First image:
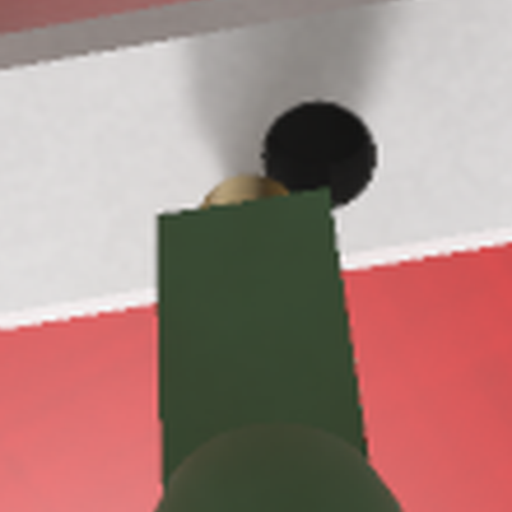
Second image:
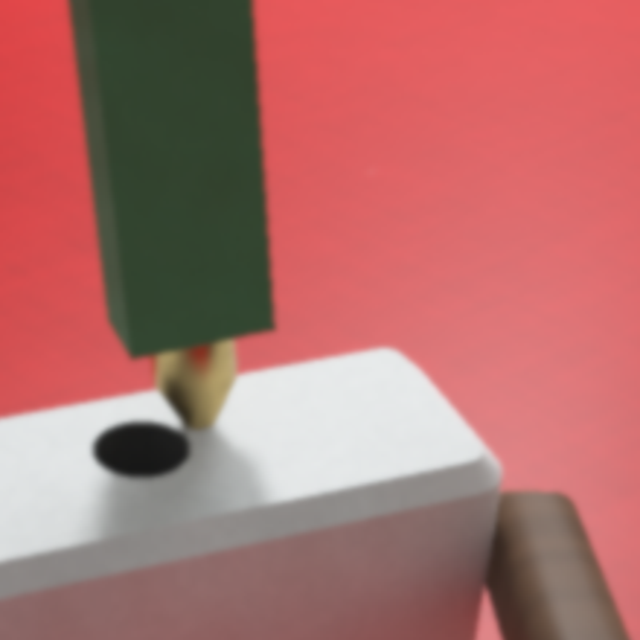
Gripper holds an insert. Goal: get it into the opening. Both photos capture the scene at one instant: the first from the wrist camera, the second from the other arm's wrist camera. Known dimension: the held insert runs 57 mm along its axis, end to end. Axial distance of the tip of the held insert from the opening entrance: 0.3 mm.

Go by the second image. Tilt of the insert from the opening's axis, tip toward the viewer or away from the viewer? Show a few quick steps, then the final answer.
Tip at [199, 421]
20 mm back along its center line: [170, 123]
If it were straight, that would be at [204, 136]
The difference has a component of 15.3 px away from the viewer
At about 7.24 px/mm, that's 15.3 / 7.24 = 2.1 mm
Its back end leans asin(2.1 / 20) = 6° that way, so its tip points toward the viewer
Answer: toward
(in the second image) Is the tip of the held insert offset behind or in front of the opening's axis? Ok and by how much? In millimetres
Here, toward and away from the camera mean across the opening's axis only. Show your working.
The second image: tip at [199, 421], opening at [141, 448]
The first image: tip at [246, 192], opening at [319, 156]
Let g be the gap along the axis, d the offset away from the second image's camera, and s the offset to the right in the second image
s ≈ 3.7 mm
In the second image it looks 1.7 mm out along the axis: 0.81 g + 0.59 d - 0.01 s = 1.7
In the first image it looks 2.2 mm out along the axis: 0.33 g + 0.94 d - 0.08 s = 2.2
Solving: g = 0.3 mm, d = 2.6 mm
Answer: 2.6 mm behind
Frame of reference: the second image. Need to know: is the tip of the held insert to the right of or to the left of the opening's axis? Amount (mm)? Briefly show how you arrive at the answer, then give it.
Tip at [199, 421], opening at [141, 448]
Gap along the axis ≈ 0.3 mm
Pushed straight in, it lands at [199, 425]
Its miss has a component of 58.2 px to the right
Scale that way ≈ 15.57 px/mm
Offset = 58.2 / 15.57 = 3.7 mm
Answer: 3.7 mm right
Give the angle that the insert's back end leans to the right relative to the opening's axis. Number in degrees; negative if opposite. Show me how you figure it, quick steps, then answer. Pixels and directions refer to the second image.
Tip at [199, 421]
20 mm back along its center line: [170, 123]
If it were straight, that would be at [204, 136]
The difference has a component of 33.8 px to the left
At about 17.25 px/mm, that's 33.8 / 17.25 = 2.0 mm
Its back end leans asin(2.0 / 20) = 6° that way, so its tip points to the right
Answer: -6
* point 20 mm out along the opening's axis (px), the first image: [311, 297]
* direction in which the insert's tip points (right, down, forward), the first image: [-0.09, -0.58, 0.81]
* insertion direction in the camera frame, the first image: [-0.01, -0.48, 0.88]
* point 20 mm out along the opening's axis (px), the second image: [138, 160]
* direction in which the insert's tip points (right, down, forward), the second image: [0.08, 0.87, 0.49]
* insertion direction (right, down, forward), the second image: [-0.02, 0.81, 0.58]
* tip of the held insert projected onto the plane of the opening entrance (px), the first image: [246, 190]
